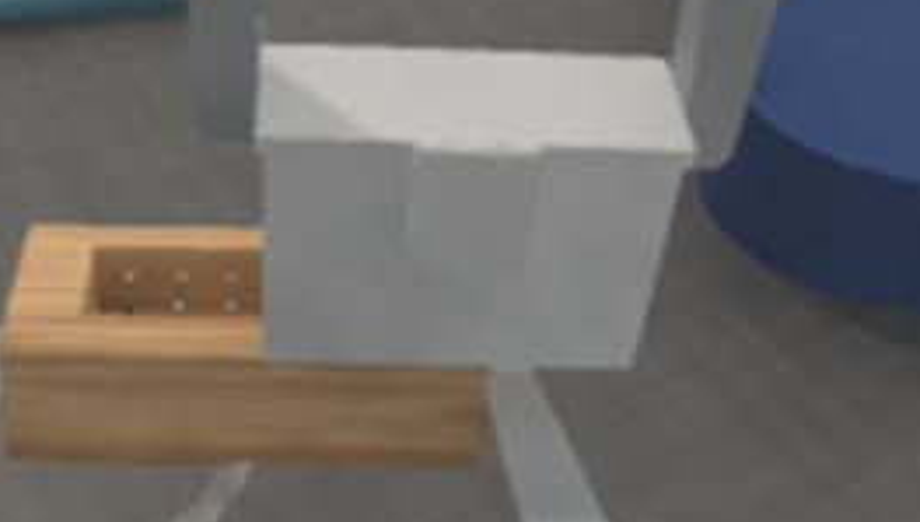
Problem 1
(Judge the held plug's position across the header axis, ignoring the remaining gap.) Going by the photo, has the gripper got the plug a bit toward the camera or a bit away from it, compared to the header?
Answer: A bit toward the camera, 9.6 mm.
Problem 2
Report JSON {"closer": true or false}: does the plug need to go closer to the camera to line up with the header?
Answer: {"closer": false}
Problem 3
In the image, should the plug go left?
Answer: Yes
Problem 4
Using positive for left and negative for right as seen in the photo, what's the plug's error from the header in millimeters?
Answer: -20.9 mm
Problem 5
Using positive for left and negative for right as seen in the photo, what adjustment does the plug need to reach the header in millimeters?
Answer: +20.9 mm
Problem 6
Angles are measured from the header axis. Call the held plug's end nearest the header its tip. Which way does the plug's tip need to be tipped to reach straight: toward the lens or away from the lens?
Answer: Toward the lens, by 10°.
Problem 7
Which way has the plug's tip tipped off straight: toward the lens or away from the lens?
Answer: Away from the lens, by 10°.
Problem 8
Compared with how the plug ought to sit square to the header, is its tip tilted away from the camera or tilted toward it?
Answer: Away from the camera
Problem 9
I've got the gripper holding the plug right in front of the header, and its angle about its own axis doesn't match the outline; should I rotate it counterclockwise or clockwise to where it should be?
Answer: Rotate it 2° counterclockwise.
